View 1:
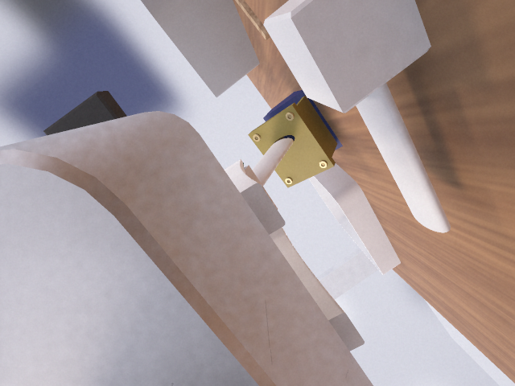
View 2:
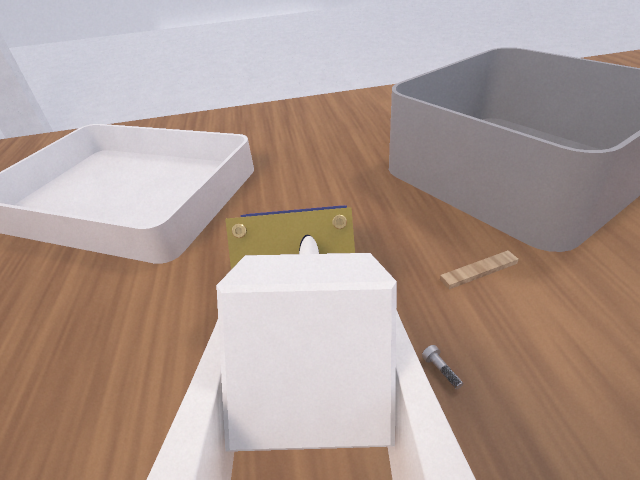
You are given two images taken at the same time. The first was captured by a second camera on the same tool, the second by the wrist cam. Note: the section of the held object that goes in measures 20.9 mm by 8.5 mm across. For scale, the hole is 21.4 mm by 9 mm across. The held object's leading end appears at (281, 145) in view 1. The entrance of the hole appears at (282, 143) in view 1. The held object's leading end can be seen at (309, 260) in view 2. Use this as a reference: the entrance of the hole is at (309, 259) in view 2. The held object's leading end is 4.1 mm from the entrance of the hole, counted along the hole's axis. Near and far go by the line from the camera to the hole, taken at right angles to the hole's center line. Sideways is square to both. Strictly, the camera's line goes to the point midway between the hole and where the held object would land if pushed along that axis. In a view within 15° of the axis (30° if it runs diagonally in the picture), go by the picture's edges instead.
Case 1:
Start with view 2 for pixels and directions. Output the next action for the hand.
Turn the held object 4° anticlockwise, as seen from its back end. Then push it straight in.
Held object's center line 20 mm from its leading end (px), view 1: (272, 157)
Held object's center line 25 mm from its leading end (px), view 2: (309, 273)
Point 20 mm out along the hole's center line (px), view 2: (308, 267)
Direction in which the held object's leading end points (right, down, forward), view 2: [-0.02, -0.13, 0.99]
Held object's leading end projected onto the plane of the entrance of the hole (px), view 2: (309, 259)
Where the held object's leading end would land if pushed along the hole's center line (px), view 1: (282, 143)
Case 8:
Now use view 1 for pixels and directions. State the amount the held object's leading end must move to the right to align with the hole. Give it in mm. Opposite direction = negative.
+0.1
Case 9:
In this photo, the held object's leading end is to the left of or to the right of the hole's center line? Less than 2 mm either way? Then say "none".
none
